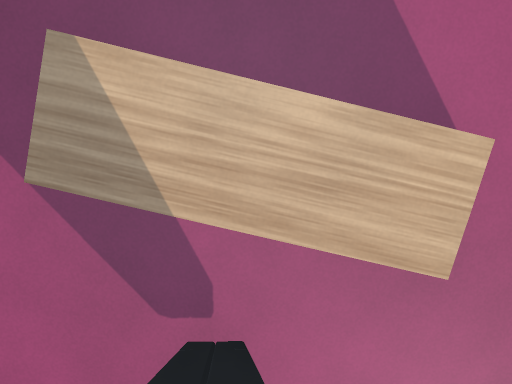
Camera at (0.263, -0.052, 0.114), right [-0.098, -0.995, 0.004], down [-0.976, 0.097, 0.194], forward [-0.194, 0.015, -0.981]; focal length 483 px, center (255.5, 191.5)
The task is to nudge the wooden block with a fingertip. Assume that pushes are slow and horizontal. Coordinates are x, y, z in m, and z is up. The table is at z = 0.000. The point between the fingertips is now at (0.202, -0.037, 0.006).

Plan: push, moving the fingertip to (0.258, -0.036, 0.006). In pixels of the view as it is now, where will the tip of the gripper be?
(182, 127)

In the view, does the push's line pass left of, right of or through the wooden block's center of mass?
Left of it

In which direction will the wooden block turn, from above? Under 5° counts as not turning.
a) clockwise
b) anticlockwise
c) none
a
